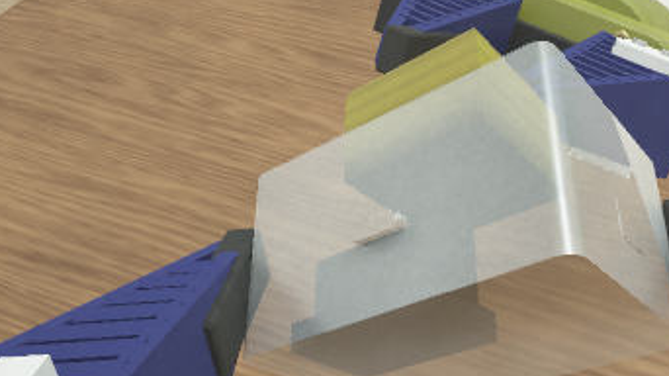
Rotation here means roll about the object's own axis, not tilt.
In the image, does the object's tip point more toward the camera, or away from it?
Away
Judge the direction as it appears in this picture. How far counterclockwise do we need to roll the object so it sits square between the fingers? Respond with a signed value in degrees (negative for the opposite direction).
-30.9
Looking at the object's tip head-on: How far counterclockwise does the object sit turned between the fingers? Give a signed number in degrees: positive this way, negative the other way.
-30.9
